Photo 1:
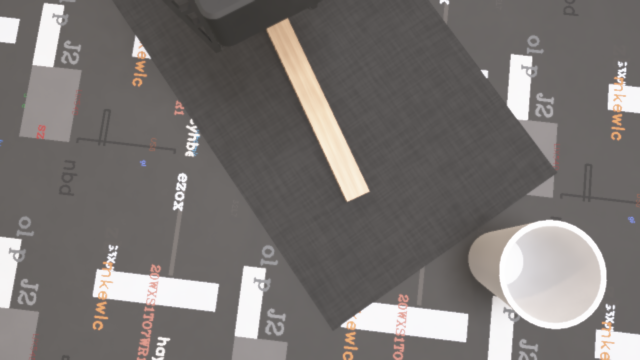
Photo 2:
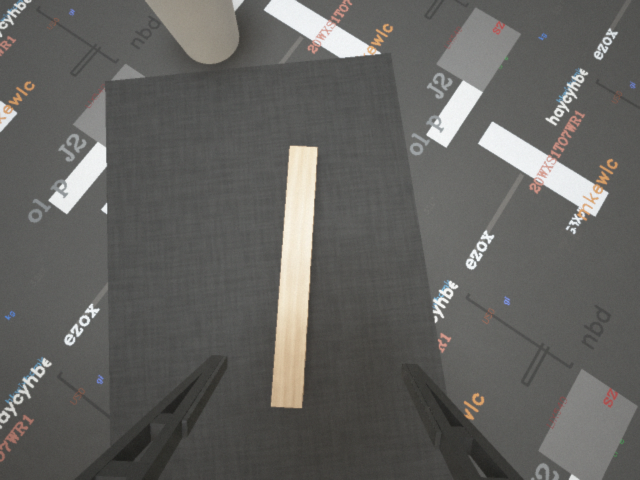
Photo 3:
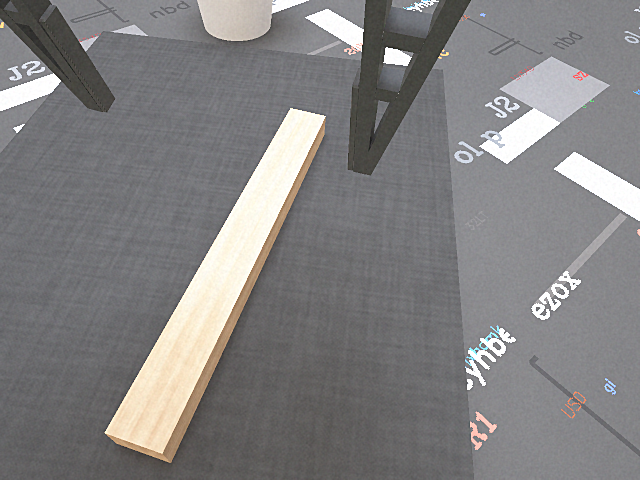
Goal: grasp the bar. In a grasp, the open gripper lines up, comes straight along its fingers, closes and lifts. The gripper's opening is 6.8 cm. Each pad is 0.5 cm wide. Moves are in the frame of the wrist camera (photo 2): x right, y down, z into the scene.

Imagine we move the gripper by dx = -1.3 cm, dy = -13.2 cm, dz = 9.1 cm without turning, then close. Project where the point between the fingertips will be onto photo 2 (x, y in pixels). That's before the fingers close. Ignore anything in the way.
[300, 129]

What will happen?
The fingers miss it, and close on air.
